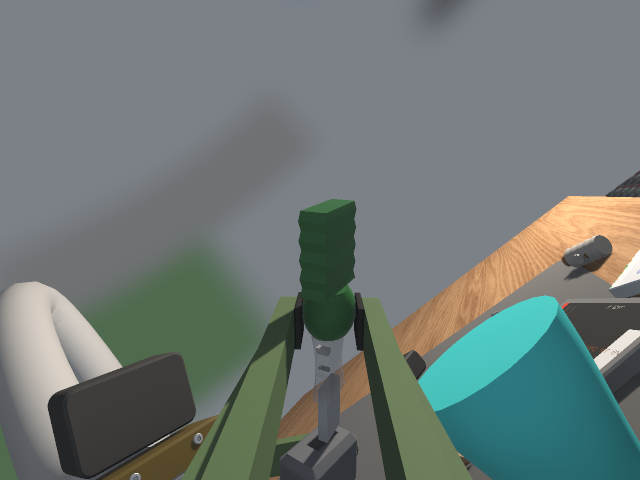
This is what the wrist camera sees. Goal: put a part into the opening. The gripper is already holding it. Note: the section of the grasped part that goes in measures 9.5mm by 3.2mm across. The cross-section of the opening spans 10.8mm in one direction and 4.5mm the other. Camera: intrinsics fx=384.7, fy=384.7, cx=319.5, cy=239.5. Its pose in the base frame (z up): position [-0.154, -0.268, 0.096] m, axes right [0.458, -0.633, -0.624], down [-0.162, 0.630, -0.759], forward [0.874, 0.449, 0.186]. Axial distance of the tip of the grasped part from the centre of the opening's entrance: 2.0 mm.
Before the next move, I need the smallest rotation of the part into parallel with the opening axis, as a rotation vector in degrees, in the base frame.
[-2, 4, 4]

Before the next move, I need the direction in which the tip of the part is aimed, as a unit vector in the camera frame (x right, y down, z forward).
[0.01, 0.96, 0.28]

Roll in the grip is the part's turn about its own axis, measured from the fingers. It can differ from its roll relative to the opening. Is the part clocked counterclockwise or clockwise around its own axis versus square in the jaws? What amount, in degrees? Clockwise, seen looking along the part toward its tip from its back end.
Clockwise, 26°

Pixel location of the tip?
(329, 431)

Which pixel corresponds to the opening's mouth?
(322, 438)

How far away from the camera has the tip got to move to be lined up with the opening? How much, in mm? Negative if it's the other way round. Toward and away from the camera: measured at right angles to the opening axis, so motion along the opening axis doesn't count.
-0.6

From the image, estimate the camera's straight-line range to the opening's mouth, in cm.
14.2 cm

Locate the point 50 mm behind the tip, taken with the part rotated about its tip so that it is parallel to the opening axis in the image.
(330, 285)

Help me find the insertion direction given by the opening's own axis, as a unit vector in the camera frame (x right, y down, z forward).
[-0.01, 0.98, 0.18]

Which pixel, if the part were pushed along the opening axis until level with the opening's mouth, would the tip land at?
(329, 437)

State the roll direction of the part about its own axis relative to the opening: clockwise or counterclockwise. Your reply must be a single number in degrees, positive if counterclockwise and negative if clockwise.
10

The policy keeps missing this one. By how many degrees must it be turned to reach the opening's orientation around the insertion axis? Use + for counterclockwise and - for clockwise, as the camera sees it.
-10°

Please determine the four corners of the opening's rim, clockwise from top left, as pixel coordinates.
(306, 444), (326, 426), (337, 432), (318, 450)

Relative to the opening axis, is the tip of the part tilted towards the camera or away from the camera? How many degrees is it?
Away, 6°

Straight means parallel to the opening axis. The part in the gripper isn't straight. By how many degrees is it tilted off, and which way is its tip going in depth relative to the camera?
6°, tip away from the camera

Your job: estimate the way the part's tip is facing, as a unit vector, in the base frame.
[0.09, 0.73, -0.68]

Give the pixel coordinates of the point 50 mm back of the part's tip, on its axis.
(329, 291)

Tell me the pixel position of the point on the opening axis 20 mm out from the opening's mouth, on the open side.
(323, 382)

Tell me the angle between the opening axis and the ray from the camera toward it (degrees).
52°

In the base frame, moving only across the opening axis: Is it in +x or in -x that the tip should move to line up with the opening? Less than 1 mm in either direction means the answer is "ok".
-x

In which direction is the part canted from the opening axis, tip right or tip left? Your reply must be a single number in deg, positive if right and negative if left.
1

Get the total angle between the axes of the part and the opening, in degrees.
6°
